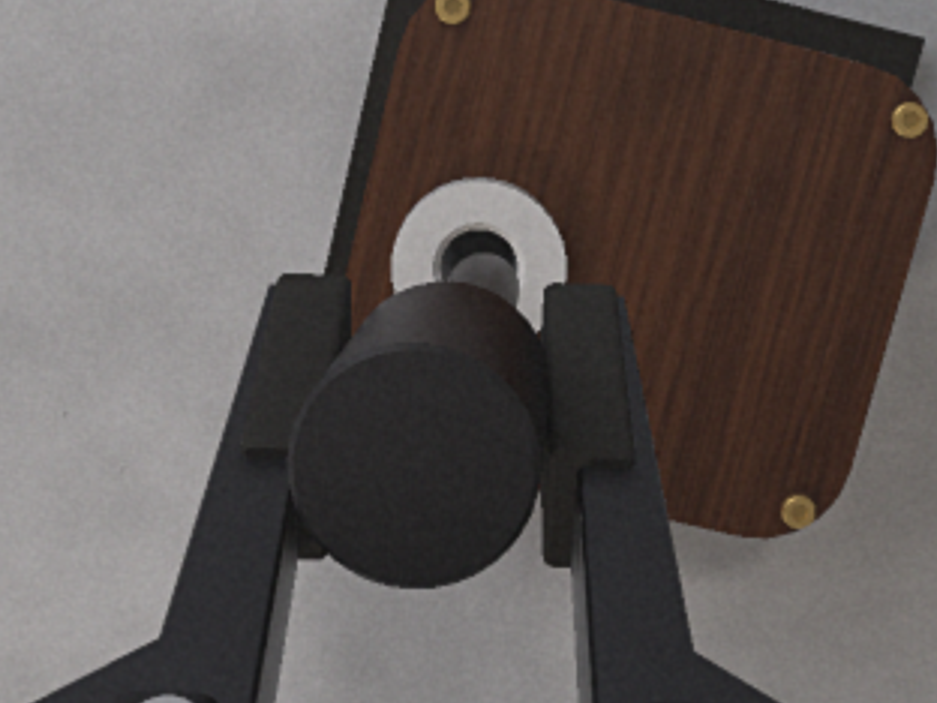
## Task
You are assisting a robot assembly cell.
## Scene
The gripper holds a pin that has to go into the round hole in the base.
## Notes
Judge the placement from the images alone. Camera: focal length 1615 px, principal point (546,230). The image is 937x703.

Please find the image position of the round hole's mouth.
(479,268)
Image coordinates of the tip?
(484,287)
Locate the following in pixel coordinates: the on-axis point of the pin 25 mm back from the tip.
(468,327)
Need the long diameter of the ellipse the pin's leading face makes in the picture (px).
58
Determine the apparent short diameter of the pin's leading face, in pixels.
56
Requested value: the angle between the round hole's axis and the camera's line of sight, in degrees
11
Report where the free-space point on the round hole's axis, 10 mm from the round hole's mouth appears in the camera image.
(477,283)
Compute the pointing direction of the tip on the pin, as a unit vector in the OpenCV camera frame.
[0.03, -0.13, 0.99]
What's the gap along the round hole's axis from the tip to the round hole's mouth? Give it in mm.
Hard to tell from nearly end-on: roughly 1 to 23 mm. A side view would settle it.
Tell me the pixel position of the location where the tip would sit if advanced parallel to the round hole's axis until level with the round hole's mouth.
(486,267)
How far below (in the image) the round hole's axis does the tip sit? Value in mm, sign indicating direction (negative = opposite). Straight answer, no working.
-0.1
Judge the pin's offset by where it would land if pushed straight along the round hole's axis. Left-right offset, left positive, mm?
-0.9 mm
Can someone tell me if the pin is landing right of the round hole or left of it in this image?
It's landing right of it.
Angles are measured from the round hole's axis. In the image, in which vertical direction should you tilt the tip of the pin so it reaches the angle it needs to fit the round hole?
Up
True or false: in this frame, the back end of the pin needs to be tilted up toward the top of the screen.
False
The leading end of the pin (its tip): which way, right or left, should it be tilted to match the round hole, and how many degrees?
Left, 3°
